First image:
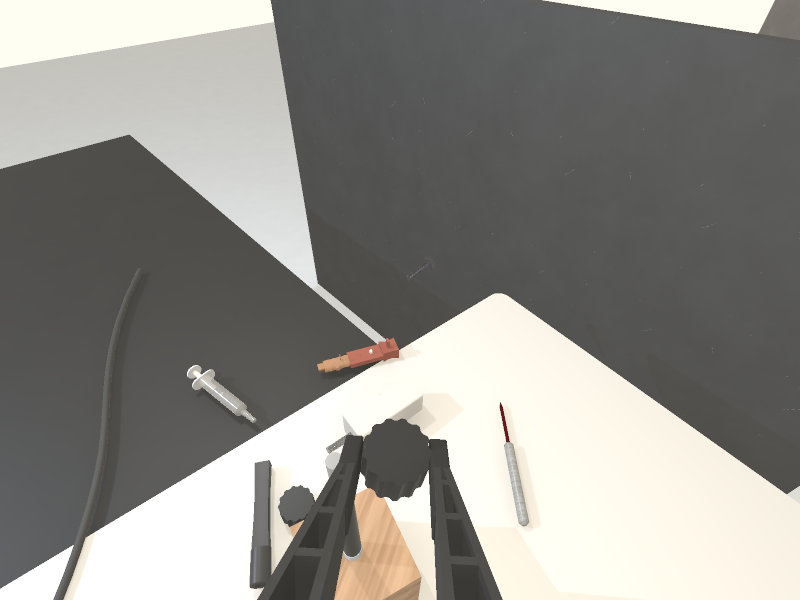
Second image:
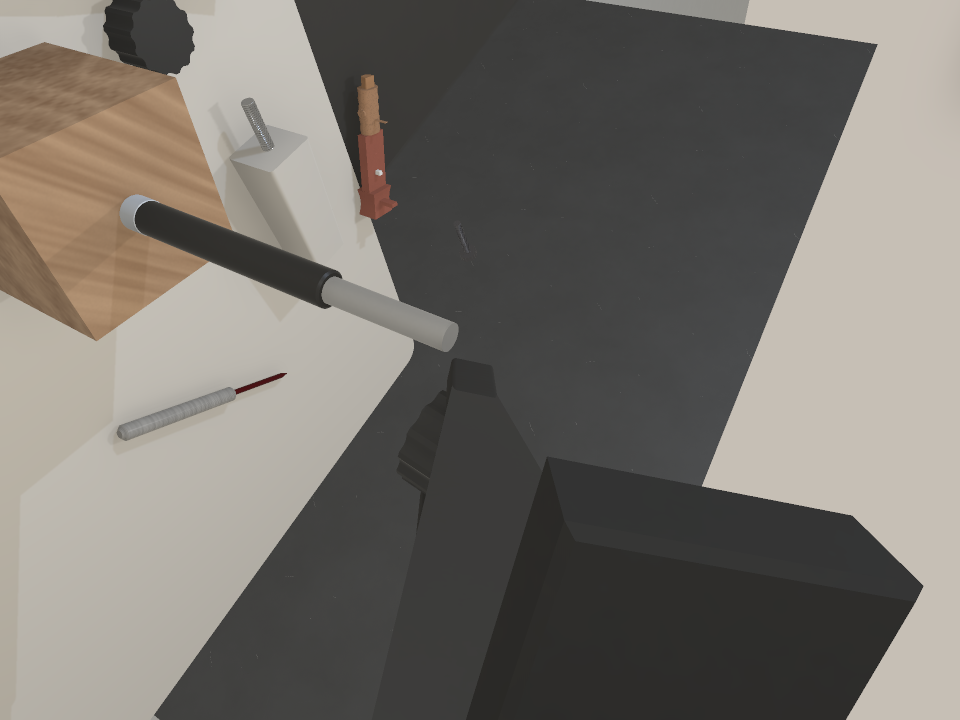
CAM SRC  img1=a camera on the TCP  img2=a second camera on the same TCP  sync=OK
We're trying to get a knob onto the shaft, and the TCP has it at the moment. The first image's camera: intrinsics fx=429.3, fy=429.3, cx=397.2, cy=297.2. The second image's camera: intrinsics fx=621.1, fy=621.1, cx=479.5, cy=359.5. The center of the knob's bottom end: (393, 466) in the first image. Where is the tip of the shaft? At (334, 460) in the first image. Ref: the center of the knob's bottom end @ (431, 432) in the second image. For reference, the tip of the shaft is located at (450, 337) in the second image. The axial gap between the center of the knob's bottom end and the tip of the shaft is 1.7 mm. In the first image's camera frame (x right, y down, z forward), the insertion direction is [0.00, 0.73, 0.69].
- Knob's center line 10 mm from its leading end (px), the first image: (396, 455)
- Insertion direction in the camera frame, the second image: [-0.86, -0.35, 0.36]
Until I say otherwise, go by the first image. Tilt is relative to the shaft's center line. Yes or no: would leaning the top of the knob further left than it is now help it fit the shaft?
yes
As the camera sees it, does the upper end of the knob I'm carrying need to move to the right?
No
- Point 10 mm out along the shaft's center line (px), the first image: (331, 448)
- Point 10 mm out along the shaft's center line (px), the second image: (487, 352)
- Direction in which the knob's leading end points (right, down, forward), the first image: [-0.12, 0.70, 0.70]
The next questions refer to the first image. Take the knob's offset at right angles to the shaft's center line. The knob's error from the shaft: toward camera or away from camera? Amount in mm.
Toward camera, 7.1 mm.
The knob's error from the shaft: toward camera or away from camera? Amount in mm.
Toward camera, 7.1 mm.
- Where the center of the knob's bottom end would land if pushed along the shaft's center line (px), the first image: (393, 468)
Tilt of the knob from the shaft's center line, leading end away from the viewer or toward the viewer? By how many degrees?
Away, 3.0 deg
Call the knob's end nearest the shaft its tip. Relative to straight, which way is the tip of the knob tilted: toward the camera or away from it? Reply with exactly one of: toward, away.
away
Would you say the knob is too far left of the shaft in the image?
No
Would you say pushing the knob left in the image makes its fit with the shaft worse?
No
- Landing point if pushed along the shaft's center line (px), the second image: (425, 429)
